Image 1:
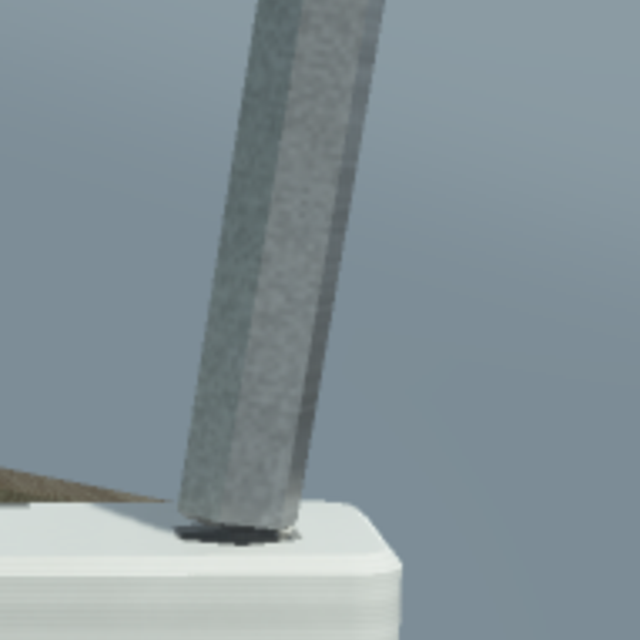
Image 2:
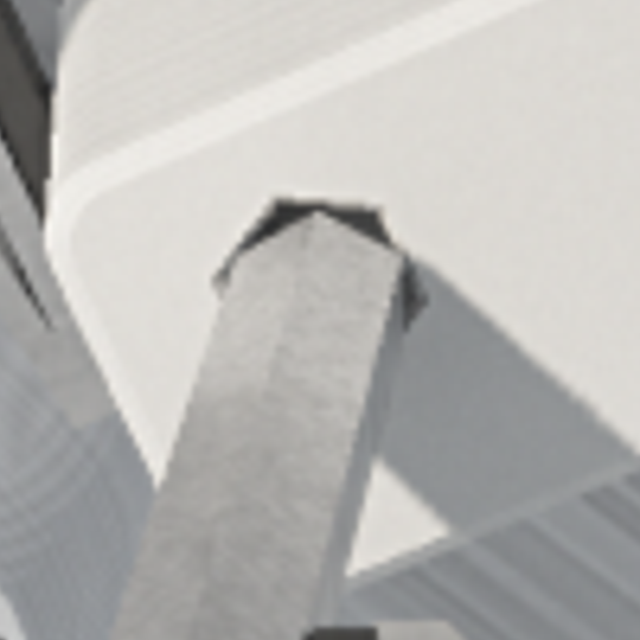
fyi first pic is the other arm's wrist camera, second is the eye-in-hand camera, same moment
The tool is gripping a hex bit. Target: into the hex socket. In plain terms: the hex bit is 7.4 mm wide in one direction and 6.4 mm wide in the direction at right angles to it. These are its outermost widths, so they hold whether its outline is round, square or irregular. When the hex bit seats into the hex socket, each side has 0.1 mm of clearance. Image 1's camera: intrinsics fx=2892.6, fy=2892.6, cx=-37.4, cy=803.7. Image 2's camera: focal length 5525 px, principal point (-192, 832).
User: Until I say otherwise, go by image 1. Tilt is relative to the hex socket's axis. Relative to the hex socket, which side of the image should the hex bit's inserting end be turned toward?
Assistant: Right

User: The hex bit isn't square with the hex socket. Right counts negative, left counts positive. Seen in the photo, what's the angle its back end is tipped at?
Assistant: -8°
